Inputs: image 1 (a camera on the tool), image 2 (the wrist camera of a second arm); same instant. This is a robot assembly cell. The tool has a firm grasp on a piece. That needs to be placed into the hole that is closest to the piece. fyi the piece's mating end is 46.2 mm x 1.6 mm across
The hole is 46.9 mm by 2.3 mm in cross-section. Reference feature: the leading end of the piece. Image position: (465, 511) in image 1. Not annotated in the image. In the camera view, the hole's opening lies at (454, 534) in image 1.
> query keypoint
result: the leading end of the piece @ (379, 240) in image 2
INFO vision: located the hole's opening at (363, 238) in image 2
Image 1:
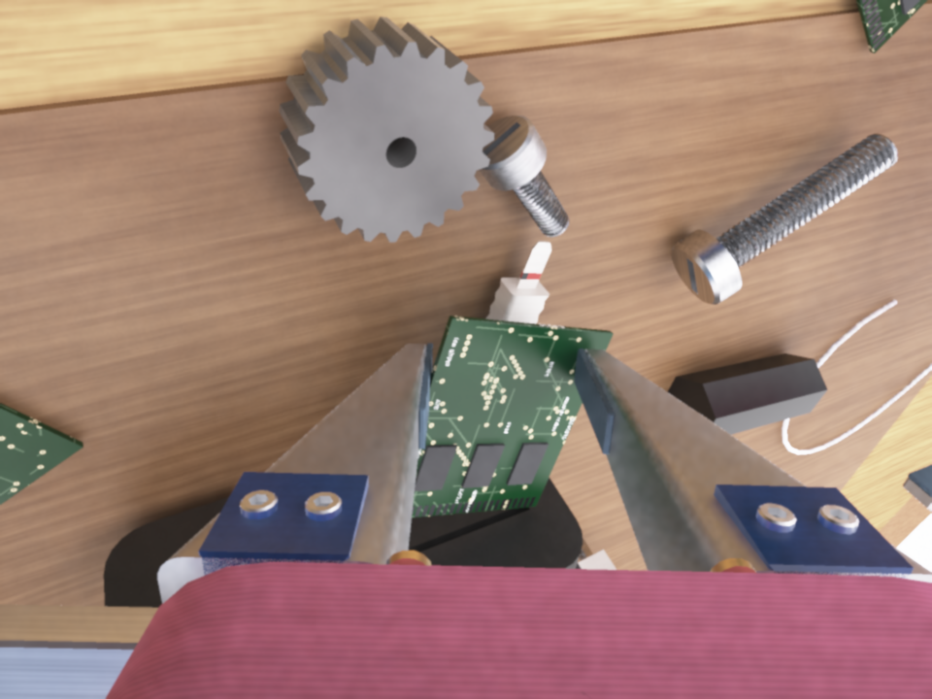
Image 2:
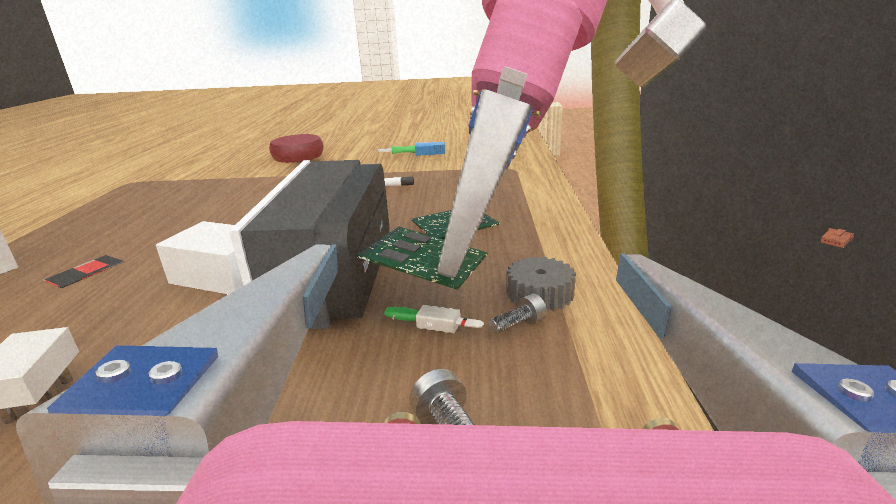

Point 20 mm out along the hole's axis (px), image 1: (456, 494)
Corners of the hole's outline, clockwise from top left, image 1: (372, 562), (526, 503), (530, 509), (375, 569)
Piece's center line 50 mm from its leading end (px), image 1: (527, 352)
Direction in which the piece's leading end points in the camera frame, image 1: [-0.29, 0.86, 0.41]
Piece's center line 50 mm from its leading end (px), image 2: (461, 265)
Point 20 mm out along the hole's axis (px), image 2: (397, 237)
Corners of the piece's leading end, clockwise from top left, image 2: (357, 254), (398, 226), (397, 228), (357, 257)
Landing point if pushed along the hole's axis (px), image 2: (362, 241)
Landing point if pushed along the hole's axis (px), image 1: (464, 529)
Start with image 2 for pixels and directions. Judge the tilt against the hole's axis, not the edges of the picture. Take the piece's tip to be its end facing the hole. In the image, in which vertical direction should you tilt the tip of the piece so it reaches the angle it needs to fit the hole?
Down
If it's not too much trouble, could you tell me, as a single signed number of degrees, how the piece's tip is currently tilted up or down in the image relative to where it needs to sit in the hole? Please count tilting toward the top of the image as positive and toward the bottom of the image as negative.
+17°
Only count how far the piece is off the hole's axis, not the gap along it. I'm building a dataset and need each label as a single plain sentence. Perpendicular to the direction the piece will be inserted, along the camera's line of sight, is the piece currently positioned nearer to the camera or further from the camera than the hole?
It is positioned nearer to the camera.
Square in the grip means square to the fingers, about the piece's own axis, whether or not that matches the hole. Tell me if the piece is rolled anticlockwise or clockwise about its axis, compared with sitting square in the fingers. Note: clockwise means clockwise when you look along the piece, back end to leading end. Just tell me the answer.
Anticlockwise
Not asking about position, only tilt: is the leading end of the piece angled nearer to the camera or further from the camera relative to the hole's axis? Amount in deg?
Further, 16°
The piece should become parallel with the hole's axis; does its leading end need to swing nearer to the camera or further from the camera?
Nearer
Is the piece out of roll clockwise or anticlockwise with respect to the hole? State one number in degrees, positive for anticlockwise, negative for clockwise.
-2
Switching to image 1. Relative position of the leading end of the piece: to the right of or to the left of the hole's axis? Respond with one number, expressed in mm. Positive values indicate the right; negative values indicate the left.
+2.6
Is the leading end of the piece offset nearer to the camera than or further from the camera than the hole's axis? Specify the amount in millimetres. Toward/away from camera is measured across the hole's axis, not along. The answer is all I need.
Further, 1.7 mm
